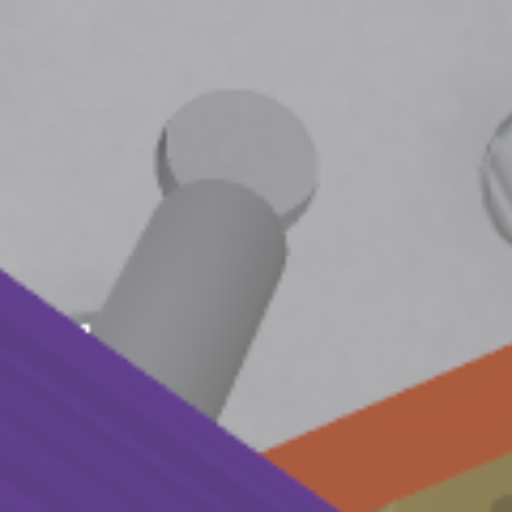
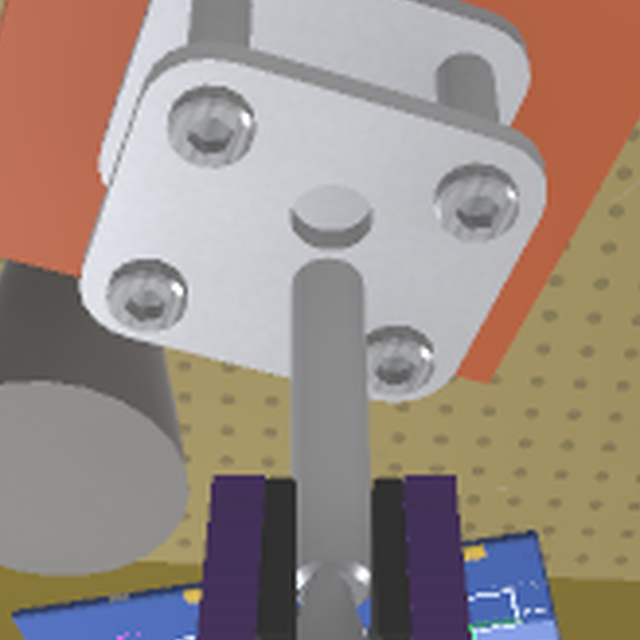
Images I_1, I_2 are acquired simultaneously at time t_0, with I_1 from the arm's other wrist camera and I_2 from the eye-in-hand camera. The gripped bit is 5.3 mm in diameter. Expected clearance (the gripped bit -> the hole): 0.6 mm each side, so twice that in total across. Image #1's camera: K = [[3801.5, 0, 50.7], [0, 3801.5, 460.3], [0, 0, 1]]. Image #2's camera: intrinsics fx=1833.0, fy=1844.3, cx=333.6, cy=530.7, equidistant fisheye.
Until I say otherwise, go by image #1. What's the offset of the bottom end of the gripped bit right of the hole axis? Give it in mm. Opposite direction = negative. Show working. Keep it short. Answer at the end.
Leading end at (218, 241), hole at (236, 166)
Gap along the axis ≈ 7.9 mm
Pushed straight in, it lands at (248, 168)
Its miss has a component of 11.6 px right
Scale that way ≈ 25.5 px/mm
Offset = 11.6 / 25.5 = 0.5 mm
=> 0.5
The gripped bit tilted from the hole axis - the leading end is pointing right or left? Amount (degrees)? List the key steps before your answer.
Leading end at (218, 241)
10 mm back along its center line: (168, 342)
If it were straight, that would be at (176, 344)
The difference has a component of 8.1 px left
At about 28.55 px/mm, that's 8.1 / 28.55 = 0.3 mm
Its tail end leans asin(0.3 / 10) = 2° that way, so its leading end points right
=> 2° right
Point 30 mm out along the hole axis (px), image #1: (103, 488)
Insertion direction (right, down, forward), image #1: [0.19, -0.41, 0.89]
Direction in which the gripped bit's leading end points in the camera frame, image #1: [0.21, -0.41, 0.89]
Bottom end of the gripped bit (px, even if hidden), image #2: (327, 280)
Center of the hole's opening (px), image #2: (331, 218)
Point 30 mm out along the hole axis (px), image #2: (331, 504)
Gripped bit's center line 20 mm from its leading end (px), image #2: (330, 482)
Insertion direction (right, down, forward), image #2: [0.00, -0.75, 0.67]
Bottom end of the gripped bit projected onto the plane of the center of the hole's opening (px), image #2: (327, 214)
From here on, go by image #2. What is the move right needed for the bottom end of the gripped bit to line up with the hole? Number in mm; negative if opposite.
0.3
